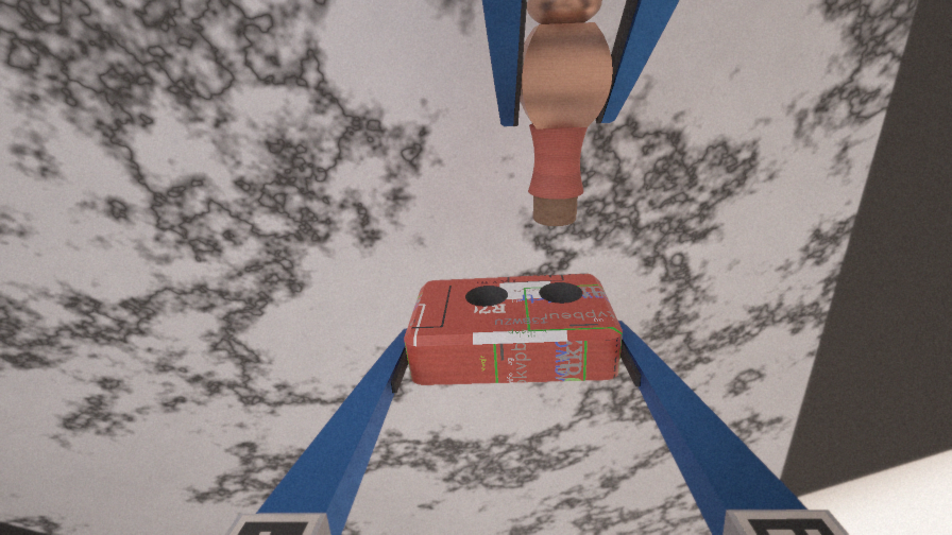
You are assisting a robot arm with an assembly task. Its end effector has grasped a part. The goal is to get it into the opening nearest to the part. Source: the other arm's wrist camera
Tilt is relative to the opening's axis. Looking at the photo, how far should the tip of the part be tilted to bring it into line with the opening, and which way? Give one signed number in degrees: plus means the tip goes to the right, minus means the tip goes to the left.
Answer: 2°
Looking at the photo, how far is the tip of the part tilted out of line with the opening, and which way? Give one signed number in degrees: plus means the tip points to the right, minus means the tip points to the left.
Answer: -2°
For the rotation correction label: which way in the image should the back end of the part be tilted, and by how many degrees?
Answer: Left, 2°
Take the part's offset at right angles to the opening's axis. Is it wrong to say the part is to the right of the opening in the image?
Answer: Yes
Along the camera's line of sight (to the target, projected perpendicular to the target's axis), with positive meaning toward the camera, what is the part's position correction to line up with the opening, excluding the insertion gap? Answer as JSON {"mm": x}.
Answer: {"mm": -5.6}
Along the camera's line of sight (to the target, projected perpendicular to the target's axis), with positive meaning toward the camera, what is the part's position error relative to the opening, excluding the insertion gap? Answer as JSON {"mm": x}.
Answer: {"mm": 5.6}
